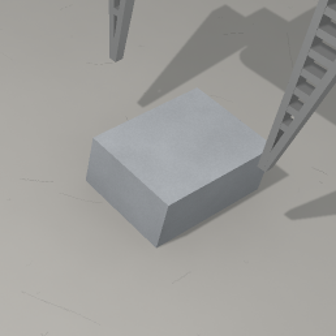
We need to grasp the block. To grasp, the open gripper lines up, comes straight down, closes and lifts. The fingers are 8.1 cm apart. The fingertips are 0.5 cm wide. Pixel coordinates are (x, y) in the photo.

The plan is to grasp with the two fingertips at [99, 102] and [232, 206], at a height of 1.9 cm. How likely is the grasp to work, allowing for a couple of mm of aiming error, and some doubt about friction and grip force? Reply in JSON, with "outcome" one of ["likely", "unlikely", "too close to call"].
{"outcome": "likely"}
